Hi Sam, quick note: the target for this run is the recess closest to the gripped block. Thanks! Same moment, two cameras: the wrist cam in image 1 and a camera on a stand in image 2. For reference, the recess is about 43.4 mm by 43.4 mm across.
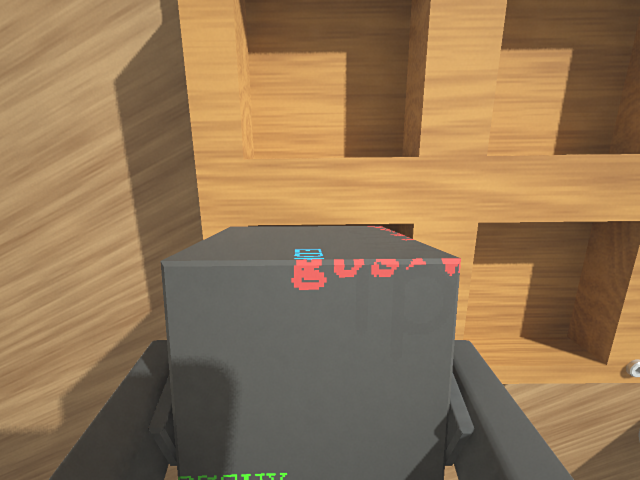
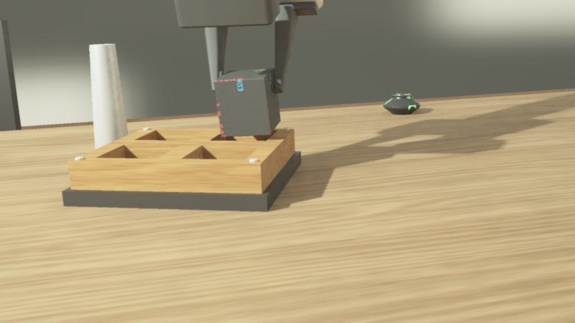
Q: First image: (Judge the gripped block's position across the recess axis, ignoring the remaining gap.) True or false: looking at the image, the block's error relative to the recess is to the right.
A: False

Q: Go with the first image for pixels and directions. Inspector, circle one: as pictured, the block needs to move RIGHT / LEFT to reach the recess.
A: Right

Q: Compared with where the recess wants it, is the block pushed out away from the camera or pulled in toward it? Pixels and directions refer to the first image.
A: Pulled in

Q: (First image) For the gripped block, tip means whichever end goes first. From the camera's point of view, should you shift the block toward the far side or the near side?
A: The far side

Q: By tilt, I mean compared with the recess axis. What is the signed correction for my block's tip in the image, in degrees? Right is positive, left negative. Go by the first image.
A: 3°

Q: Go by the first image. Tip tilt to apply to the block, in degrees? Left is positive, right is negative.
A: -3°

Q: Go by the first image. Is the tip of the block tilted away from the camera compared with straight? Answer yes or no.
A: yes

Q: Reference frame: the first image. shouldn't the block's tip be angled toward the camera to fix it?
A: yes
